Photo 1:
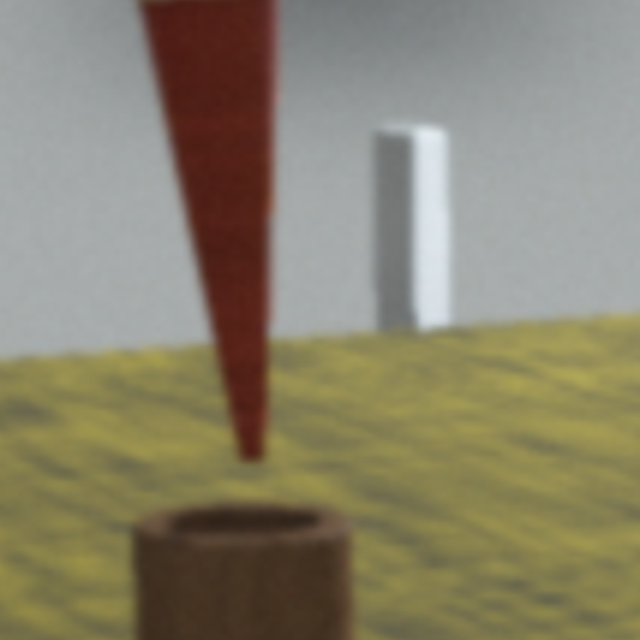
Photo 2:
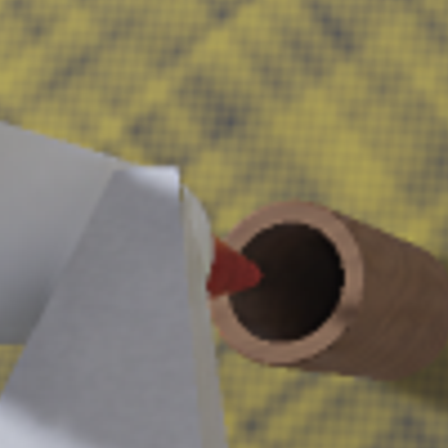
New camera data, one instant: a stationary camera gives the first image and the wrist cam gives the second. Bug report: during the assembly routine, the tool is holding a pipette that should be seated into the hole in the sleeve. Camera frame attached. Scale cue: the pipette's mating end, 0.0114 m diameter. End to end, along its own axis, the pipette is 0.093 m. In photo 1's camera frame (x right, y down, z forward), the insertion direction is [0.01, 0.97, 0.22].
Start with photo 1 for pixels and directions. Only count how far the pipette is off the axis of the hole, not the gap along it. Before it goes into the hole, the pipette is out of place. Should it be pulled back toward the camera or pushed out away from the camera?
Pulled back

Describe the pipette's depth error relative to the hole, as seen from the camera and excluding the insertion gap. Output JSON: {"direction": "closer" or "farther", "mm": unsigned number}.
{"direction": "farther", "mm": 2.1}

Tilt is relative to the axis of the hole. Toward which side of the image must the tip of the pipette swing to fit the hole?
Left

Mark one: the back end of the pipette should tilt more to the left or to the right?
right

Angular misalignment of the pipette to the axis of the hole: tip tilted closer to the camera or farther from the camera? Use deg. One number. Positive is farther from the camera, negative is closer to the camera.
+3.3

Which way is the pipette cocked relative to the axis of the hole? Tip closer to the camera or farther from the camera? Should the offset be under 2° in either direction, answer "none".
farther
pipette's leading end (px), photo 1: (252, 459)
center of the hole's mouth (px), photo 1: (242, 521)
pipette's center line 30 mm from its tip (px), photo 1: (217, 93)
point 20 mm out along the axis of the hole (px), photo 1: (236, 277)
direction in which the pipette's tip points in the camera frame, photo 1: [0.07, 0.96, 0.28]
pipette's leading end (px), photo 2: (250, 276)
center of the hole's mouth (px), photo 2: (286, 282)
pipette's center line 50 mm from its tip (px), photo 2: (78, 248)
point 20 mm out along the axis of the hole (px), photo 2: (219, 263)
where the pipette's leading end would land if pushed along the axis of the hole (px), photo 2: (265, 280)
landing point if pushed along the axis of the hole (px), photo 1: (254, 515)

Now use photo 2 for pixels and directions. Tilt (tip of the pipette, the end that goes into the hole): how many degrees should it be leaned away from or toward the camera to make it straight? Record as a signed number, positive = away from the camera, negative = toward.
-5.0°
